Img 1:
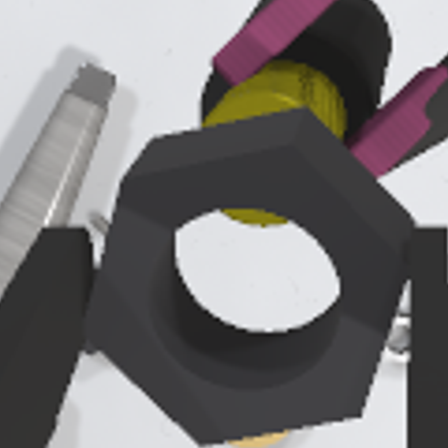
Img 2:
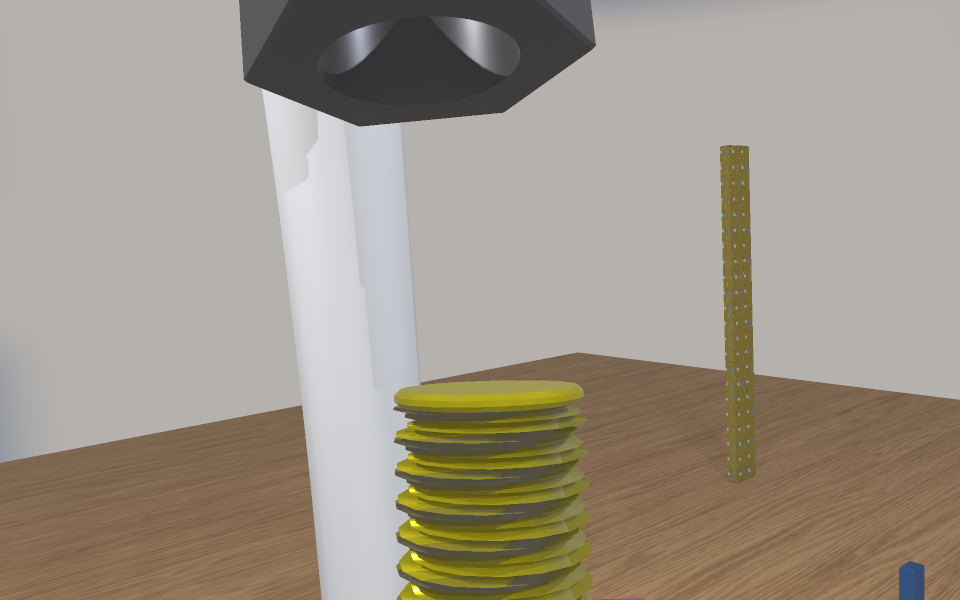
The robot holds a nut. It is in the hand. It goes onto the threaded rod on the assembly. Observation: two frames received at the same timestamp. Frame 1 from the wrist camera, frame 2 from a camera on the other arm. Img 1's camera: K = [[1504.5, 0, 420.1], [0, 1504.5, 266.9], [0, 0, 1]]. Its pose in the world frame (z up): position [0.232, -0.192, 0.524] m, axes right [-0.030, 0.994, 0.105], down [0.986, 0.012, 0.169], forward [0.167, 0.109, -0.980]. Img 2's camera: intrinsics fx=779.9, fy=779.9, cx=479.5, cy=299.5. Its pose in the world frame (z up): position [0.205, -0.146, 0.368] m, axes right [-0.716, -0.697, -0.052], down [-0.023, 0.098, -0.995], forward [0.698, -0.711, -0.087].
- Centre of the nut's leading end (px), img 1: (263, 249)
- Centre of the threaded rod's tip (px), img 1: (261, 160)
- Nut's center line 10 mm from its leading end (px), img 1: (249, 286)
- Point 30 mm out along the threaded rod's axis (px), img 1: (228, 214)
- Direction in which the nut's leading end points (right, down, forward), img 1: [0.02, -0.34, 0.94]
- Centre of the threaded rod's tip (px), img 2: (488, 386)
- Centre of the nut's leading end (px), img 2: (420, 66)
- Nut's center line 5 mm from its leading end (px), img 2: (415, 10)
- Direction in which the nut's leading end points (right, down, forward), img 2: [0.10, 0.99, -0.13]
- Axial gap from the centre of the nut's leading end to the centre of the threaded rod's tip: 27 mm
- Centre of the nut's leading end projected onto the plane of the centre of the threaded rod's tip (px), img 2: (429, 388)
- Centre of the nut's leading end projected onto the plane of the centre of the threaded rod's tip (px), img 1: (287, 195)
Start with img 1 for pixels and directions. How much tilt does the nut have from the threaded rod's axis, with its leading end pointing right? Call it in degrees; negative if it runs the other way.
1
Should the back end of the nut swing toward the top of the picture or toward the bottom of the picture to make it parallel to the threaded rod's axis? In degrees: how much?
Up, 6°
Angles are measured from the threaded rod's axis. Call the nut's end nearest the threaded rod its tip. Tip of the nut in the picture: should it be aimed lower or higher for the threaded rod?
lower
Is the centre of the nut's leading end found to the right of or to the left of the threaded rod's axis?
Right
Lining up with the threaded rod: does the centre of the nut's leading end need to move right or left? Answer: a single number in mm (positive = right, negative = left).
-3
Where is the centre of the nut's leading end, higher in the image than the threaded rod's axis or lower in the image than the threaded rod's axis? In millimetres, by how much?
Lower, 4 mm
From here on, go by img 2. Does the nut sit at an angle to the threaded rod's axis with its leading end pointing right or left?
Right
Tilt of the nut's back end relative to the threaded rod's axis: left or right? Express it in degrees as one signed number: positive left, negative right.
4
